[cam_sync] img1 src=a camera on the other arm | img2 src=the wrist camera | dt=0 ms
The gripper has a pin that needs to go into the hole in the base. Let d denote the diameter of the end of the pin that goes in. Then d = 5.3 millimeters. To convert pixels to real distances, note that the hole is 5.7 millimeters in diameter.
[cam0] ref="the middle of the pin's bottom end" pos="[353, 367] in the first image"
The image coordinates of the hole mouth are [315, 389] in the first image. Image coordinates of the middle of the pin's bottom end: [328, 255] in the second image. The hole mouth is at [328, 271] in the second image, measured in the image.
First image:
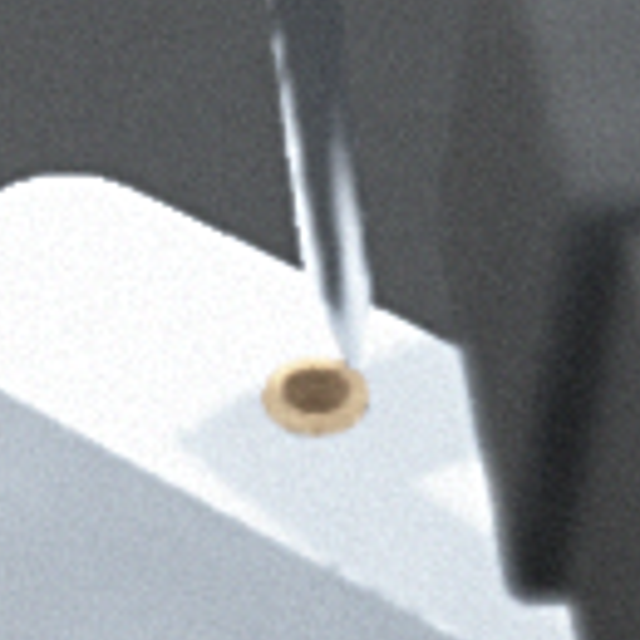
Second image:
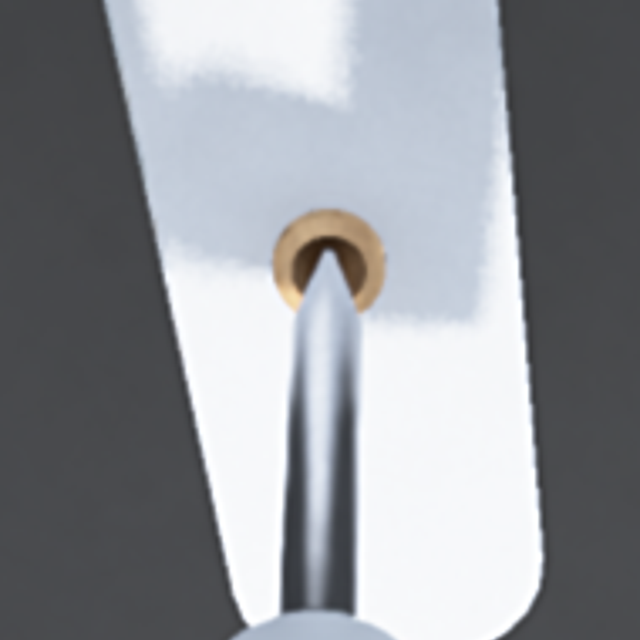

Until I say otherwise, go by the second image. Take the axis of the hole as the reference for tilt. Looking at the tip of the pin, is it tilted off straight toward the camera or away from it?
Toward

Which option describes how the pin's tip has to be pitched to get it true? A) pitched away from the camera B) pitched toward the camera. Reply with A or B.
A

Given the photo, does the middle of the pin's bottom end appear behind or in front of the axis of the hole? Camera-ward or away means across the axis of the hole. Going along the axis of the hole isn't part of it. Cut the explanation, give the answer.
In front

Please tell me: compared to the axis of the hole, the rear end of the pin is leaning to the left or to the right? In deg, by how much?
Left, 1 degree
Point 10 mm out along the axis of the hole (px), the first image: [317, 295]
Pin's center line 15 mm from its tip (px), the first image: [331, 204]
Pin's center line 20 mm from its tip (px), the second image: [323, 460]
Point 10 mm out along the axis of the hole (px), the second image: [328, 343]
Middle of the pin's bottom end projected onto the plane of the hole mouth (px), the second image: [329, 220]
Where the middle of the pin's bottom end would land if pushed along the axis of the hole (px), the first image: [351, 414]

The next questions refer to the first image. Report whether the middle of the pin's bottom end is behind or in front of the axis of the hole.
In front
